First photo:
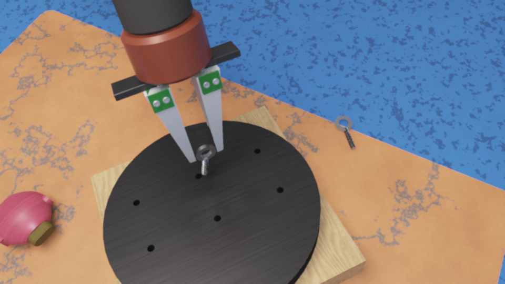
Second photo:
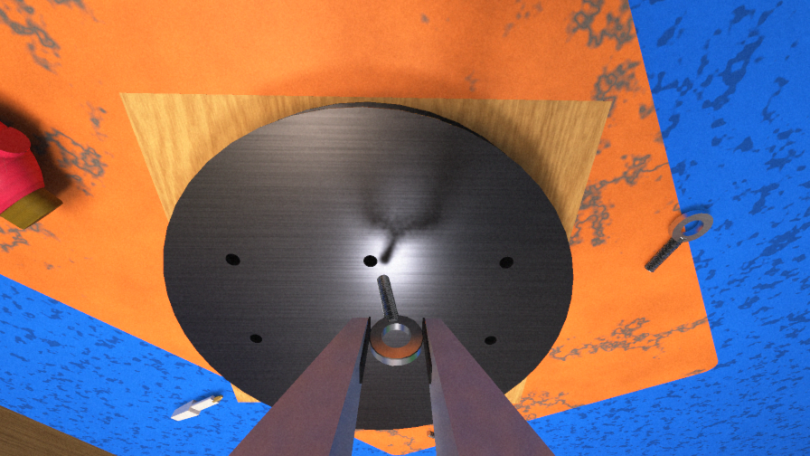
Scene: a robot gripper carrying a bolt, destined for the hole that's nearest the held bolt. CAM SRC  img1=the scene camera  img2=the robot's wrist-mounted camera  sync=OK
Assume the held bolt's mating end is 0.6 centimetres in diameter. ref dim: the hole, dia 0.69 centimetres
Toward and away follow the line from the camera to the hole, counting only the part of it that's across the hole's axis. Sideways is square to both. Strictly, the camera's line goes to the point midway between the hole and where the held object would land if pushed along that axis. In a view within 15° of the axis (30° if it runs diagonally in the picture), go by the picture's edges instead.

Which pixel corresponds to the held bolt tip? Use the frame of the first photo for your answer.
(204, 172)

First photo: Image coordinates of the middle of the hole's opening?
(198, 176)

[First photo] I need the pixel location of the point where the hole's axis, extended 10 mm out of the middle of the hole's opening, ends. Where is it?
(196, 170)

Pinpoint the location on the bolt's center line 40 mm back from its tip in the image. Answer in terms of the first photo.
(205, 148)

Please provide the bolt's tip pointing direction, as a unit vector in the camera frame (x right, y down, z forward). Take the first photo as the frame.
[-0.12, 0.62, 0.78]

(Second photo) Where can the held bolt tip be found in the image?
(382, 279)

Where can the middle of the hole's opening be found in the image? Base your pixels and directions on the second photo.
(370, 261)

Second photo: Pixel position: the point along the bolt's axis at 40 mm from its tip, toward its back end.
(399, 352)

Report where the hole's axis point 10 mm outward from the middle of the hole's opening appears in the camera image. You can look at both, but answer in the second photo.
(368, 273)

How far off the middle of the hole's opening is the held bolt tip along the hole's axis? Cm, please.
0.8 cm

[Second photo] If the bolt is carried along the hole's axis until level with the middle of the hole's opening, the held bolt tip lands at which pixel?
(383, 269)

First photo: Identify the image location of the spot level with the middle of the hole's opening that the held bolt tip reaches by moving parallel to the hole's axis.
(206, 177)

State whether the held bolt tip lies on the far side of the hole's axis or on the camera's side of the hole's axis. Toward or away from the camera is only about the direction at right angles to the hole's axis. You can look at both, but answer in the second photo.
Far side

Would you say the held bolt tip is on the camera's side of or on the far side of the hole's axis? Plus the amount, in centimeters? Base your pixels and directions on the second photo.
Far side, 0.4 cm

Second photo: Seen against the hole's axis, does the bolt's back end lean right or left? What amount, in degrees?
Right, 12 degrees

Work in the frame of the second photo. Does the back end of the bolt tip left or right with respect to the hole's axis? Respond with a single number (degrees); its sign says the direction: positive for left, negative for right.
-12

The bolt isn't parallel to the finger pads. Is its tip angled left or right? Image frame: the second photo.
Left

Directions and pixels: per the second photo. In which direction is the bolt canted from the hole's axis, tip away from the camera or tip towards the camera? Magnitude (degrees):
Towards, 2 degrees
